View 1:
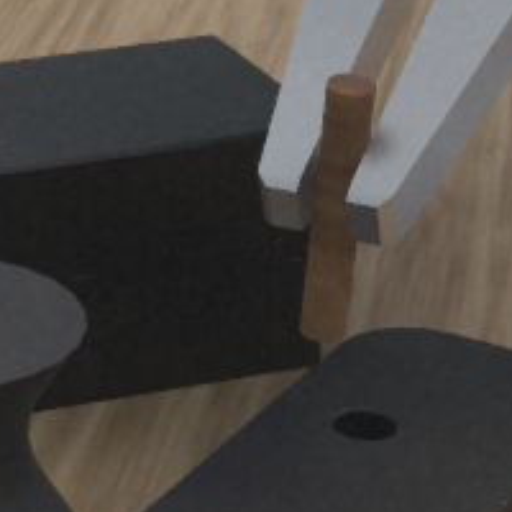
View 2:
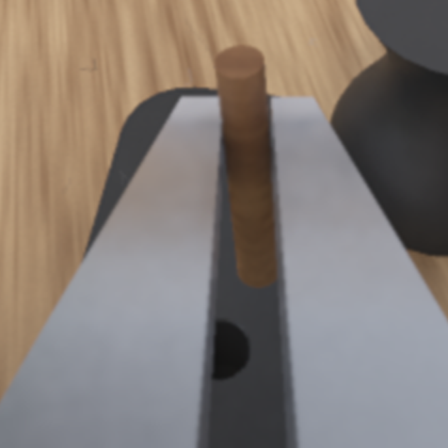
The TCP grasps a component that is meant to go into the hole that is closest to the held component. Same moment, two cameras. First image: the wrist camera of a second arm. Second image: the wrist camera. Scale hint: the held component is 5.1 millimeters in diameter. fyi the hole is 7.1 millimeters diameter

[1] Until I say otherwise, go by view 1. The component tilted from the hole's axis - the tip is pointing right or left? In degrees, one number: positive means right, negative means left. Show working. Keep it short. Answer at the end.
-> Tip at x=323, y=329
30 mm back along its center line: x=350, y=94
If it were straight, that would be at x=341, y=79
The difference has a component of 10.3 px right
At about 9.71 px/mm, that's 10.3 / 9.71 = 1.1 mm
Its top leans asin(1.1 / 30) = 2° that way, so its tip points left
So: -2
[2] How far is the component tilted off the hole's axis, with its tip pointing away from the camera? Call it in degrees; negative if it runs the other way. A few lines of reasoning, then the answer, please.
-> If it were straight, the component would be seen about 63° from end-on
It's seen about 56° from end-on
Its top leans 63 - 56 = 7° closer to the camera, so its tip points farther from the camera
So: 7
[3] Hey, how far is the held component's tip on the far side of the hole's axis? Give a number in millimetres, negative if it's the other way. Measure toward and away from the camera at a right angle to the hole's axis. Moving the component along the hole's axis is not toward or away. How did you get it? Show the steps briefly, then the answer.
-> View 1: tip at x=323, y=329, hole at x=364, y=423
View 2: tip at x=259, y=268, hole at x=220, y=348
Let g be the gap along the axis, d the offset away from view 1's camera, and s the offset to the right in view 1
s ≈ -5.3 mm
In view 1 it looks 10.0 mm out along the axis: 0.88 g + 0.48 d + 0.01 s = 10.0
In view 2 it looks 8.0 mm out along the axis: 0.46 g - 0.86 d - 0.21 s = 8.0
Solving: g = 12.2 mm, d = -1.5 mm
So: -1.5
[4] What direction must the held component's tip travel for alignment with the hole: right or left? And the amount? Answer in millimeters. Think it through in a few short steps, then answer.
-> Tip at x=323, y=329, hole at x=364, y=423
Gap along the axis ≈ 12.3 mm
Pushed straight in, it lands at x=316, y=425
Its miss has a component of 48.2 px left
Scale that way ≈ 9.01 px/mm
Offset = 48.2 / 9.01 = 5.3 mm
So: 5.3 mm right
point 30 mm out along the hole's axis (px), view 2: x=215, y=195
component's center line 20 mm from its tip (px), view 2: x=247, y=142
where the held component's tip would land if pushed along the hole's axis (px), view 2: x=258, y=324
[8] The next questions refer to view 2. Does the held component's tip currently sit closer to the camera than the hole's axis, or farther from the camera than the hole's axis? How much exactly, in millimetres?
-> 2.8 mm farther
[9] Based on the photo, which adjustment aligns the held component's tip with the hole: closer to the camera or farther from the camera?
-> closer
